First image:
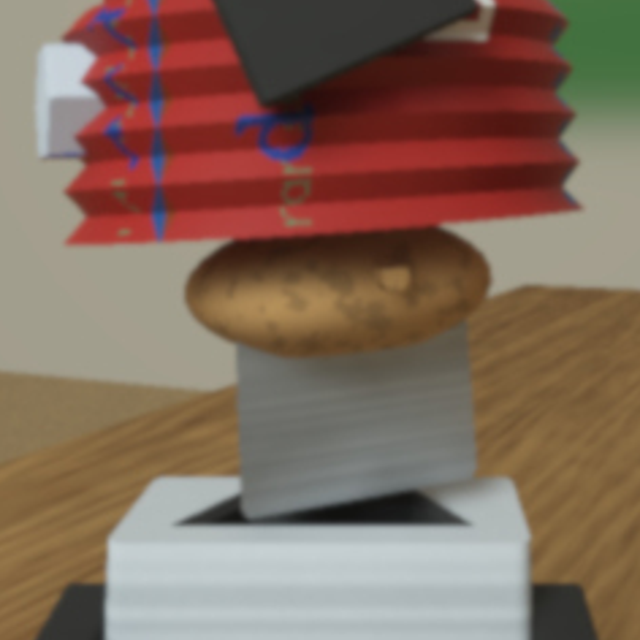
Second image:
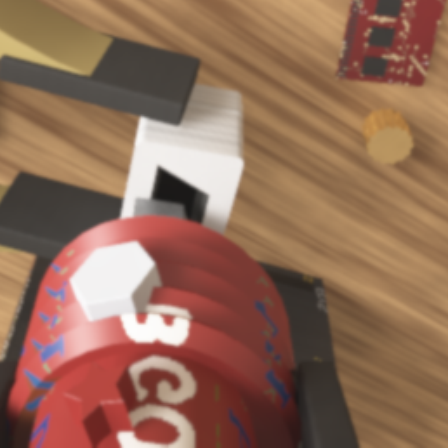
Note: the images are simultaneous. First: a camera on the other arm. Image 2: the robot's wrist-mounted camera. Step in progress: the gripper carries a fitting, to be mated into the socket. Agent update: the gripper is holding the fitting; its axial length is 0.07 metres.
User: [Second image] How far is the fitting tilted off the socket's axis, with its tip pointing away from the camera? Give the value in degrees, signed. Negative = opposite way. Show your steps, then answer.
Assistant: If it were straight, the fitting would be seen about 44° from end-on
It's seen about 41° from end-on
Its rear end leans 44 - 41 = 3° toward the camera, so its tip points away from the camera
Answer: 3

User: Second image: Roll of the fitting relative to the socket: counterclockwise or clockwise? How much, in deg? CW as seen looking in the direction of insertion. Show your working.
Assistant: Across its tip, its midline runs from (151, 242) to (190, 234)
Matched to the socket, that would run from (150, 235) to (191, 241)
So it's rolled about 23° counterclockwise
Answer: counterclockwise, 23°

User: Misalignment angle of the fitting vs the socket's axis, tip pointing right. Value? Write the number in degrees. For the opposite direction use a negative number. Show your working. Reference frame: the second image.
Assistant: Tip at (171, 238)
30 mm back along its center line: (163, 365)
If it were straight, that would be at (157, 372)
The difference has a component of 5.6 px right
At about 6.19 px/mm, that's 5.6 / 6.19 = 0.9 mm
Its rear end leans asin(0.9 / 30) = 2° that way, so its tip points left
Answer: -2

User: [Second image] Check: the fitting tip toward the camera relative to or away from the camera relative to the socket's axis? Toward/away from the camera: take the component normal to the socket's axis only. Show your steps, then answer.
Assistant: The second image: tip at (171, 238), socket at (173, 224)
The first image: tip at (349, 488), socket at (326, 506)
Let g be the gap along the axis, d the offset away from the second image's camera, and s the offset to the right in the second image
s ≈ -0.2 mm
In the second image it looks 2.8 mm out along the axis: 0.68 g + 0.73 d = 2.8
In the first image it looks 1.6 mm out along the axis: 0.96 g + 0.01 d + 0.28 s = 1.6
Solving: g = 1.7 mm, d = 2.3 mm
Answer: away
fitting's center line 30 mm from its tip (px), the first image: (333, 178)
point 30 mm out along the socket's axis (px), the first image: (329, 195)
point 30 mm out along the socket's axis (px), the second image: (160, 354)
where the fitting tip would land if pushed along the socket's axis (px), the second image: (171, 232)
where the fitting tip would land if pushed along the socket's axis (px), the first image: (348, 506)

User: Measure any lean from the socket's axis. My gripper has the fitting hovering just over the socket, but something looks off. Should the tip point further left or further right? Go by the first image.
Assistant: Further left.
